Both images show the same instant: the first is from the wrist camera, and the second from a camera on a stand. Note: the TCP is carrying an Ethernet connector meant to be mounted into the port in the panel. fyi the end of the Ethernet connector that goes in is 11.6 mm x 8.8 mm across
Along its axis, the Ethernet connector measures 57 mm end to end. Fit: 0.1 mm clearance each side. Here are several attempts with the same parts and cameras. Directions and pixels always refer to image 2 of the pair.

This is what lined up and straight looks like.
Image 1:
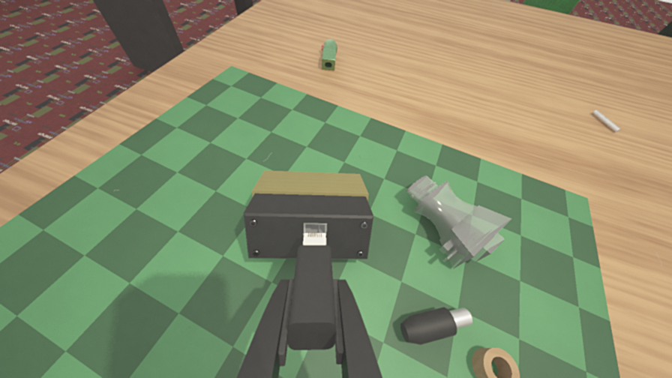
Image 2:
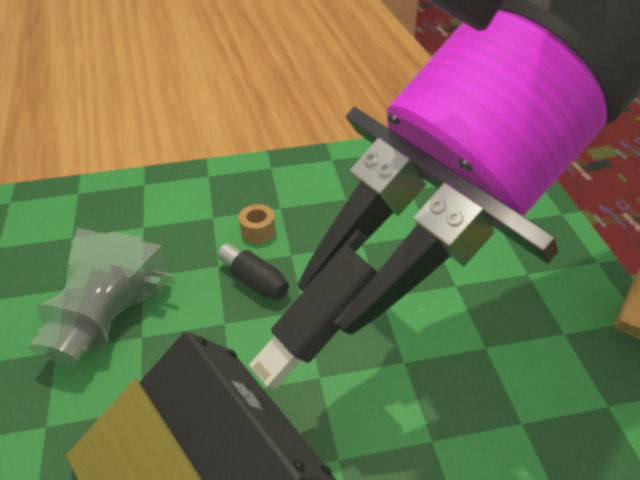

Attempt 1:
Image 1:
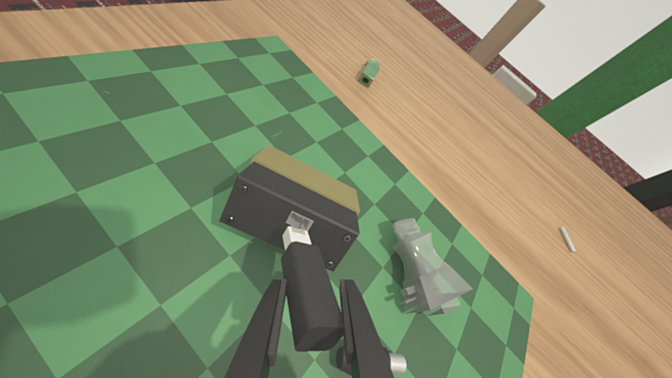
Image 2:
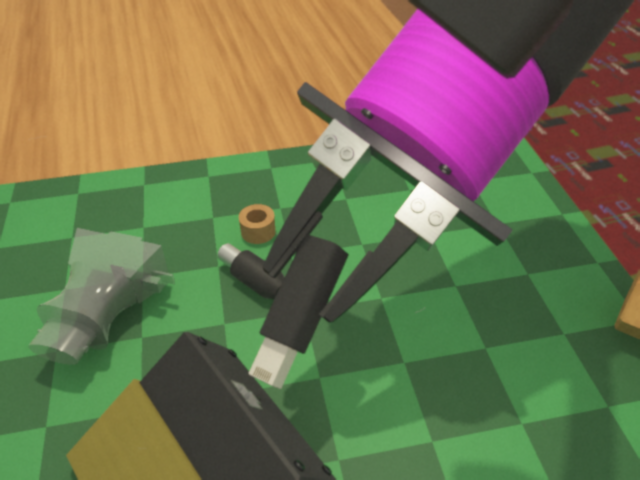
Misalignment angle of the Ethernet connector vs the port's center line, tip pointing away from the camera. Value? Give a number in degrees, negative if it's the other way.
-11
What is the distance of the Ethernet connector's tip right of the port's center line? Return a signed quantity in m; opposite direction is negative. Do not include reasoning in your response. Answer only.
0.0017
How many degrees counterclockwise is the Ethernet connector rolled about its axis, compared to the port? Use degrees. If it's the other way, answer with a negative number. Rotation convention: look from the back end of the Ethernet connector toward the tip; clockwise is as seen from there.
-2
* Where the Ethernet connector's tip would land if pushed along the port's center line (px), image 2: (251, 396)

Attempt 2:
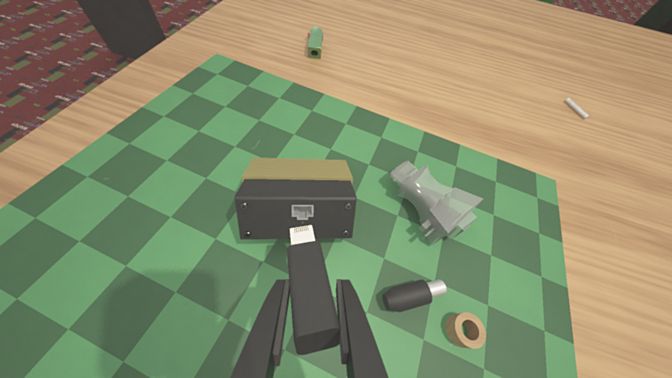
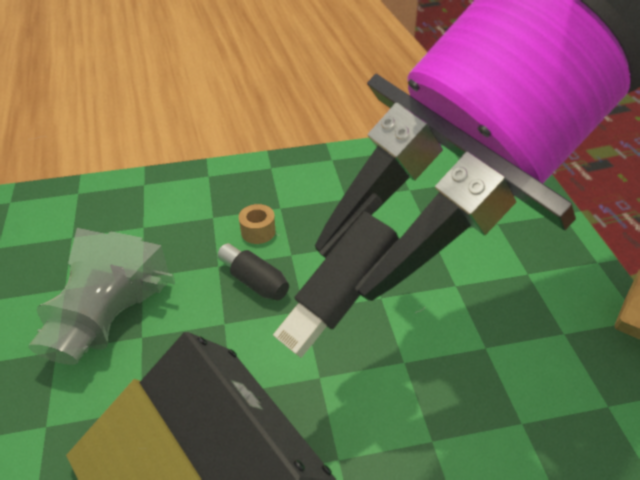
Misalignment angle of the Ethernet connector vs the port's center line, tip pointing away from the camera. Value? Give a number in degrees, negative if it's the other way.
-9
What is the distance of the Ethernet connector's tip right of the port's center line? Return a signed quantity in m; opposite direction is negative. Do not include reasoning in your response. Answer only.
-0.0006
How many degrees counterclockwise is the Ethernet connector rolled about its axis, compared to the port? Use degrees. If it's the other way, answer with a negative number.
6
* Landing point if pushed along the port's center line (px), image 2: (244, 394)

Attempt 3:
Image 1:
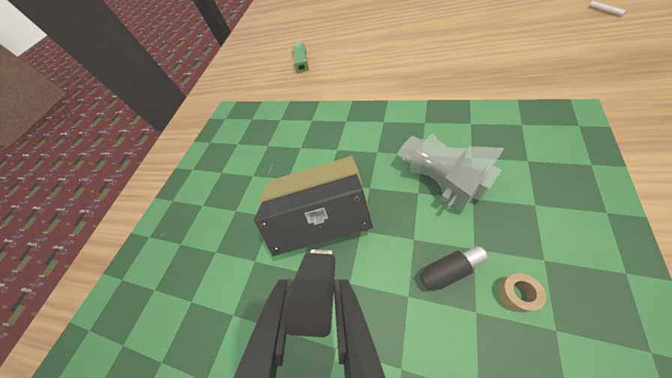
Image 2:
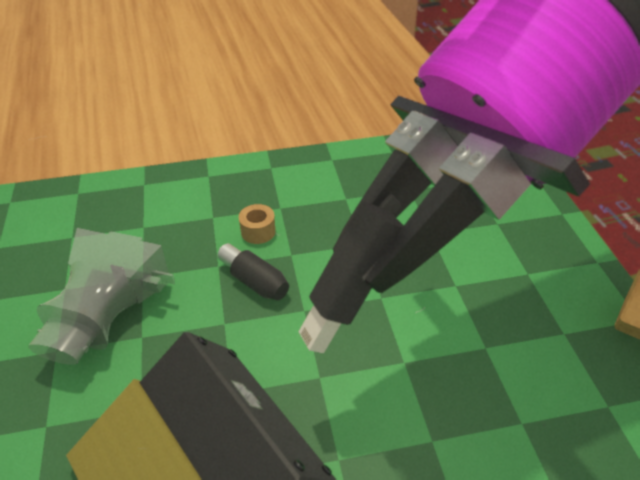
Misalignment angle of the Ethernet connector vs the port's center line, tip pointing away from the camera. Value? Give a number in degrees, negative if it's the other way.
17
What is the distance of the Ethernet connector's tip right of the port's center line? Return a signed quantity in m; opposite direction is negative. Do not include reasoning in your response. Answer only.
0.0049
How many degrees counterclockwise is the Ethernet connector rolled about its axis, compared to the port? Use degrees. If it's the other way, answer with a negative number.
-20
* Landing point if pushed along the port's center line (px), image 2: (260, 399)
